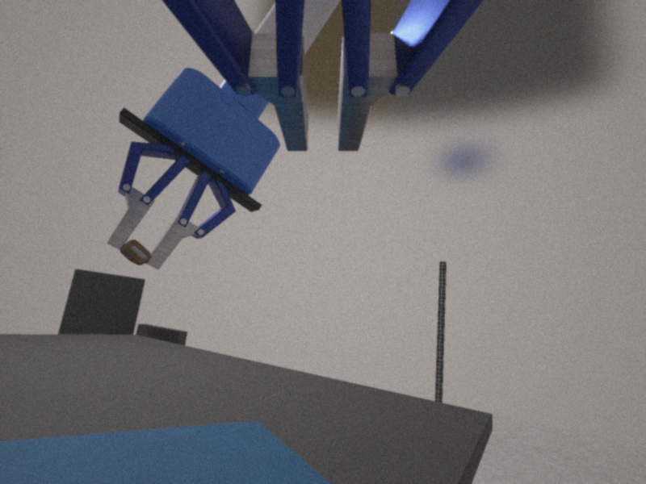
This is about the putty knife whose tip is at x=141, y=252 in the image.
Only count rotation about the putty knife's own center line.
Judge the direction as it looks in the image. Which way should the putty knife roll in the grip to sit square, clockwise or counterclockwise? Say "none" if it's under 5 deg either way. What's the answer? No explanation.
Counterclockwise
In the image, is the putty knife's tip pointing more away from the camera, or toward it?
Toward
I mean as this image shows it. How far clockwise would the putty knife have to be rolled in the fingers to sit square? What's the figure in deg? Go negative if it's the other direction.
-15
